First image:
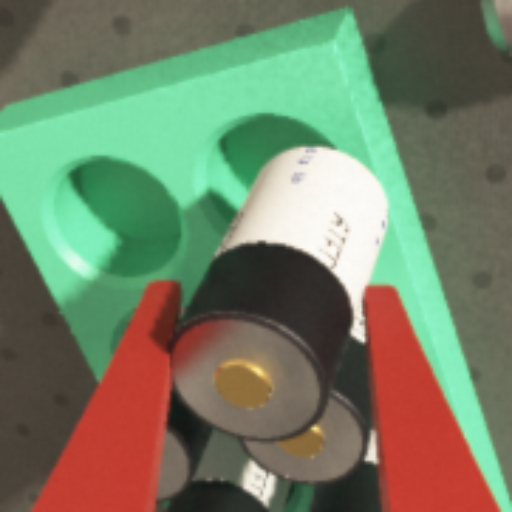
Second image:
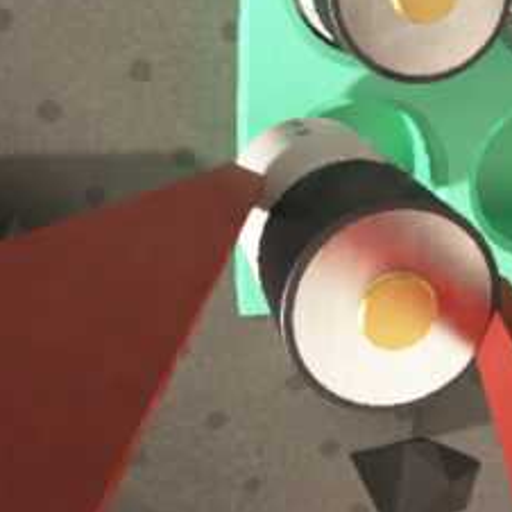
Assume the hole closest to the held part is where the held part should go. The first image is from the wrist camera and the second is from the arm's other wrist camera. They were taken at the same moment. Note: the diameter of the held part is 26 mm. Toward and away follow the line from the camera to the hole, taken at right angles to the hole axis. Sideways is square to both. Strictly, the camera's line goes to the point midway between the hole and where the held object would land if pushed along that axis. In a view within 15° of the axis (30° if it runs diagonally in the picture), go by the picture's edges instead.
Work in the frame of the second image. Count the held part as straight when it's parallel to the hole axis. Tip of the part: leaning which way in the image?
Left
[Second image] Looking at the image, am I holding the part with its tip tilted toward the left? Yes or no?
Yes
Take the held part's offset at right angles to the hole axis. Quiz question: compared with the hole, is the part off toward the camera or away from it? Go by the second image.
Toward it
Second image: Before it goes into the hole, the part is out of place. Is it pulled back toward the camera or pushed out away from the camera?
Pulled back
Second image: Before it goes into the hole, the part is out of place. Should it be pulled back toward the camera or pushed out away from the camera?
Pushed out
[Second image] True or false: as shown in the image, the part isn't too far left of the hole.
False
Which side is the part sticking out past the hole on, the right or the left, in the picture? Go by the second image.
left
